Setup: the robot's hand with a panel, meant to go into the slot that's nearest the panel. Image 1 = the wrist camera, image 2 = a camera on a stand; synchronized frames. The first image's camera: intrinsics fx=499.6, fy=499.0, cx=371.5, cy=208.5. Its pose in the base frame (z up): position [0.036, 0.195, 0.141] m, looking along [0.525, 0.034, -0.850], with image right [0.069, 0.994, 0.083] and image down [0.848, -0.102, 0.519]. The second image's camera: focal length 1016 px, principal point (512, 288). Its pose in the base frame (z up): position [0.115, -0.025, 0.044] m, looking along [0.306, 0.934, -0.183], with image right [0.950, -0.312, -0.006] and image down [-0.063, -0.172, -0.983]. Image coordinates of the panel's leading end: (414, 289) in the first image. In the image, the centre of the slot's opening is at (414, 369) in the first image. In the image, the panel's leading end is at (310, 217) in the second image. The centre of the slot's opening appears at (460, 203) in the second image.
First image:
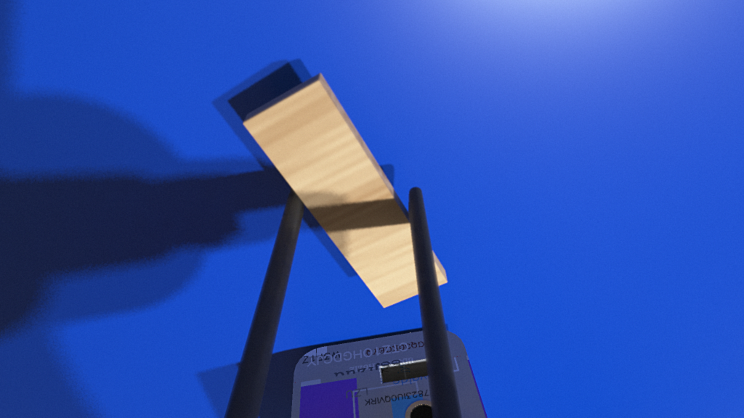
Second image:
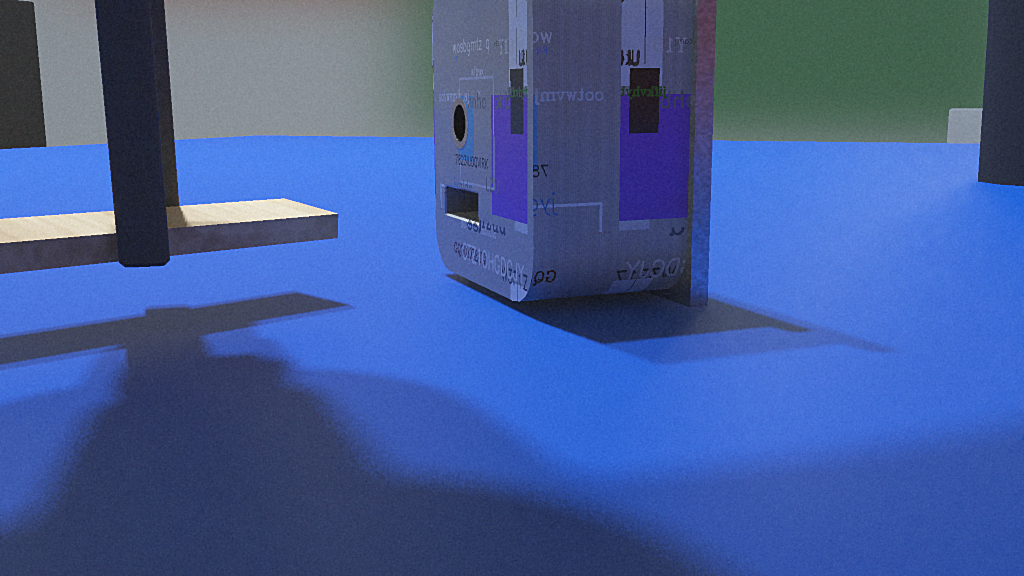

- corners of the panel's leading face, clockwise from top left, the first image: (383, 296), (445, 270), (447, 282), (384, 308)
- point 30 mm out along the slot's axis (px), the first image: (405, 307)
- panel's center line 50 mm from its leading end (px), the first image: (333, 173)
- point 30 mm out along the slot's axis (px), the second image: (337, 209)
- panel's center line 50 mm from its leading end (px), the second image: (93, 236)
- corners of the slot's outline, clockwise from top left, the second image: (444, 185), (477, 193), (478, 223), (445, 212)
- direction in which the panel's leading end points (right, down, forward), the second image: [0.73, -0.12, 0.68]
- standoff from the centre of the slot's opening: 35 mm
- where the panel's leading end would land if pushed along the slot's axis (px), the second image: (455, 210)
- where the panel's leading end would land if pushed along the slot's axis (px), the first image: (423, 363)
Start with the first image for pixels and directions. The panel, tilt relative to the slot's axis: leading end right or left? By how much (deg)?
right, 21°
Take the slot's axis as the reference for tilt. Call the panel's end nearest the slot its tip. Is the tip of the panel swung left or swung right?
It's swung right.
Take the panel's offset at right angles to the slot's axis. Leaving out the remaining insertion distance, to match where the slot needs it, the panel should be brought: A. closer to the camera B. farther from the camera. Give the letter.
A
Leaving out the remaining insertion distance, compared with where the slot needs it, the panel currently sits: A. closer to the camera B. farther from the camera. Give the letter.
B
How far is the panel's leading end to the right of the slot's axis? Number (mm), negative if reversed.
4
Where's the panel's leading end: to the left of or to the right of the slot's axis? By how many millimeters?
right, 4 mm
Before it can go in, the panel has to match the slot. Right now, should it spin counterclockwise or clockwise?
counterclockwise
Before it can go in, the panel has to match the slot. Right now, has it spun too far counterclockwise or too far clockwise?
clockwise
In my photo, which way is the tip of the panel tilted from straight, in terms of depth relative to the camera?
Away from the camera
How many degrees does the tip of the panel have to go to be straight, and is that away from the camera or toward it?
2°, toward the camera
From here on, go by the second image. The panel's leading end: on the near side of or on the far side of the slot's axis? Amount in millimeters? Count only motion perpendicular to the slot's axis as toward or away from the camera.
far side, 4 mm
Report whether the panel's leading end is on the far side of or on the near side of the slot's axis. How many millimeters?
far side, 4 mm
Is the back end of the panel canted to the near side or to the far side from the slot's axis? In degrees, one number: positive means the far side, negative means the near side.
-21
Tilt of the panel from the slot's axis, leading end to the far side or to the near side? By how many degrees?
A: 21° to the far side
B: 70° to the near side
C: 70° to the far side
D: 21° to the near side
A
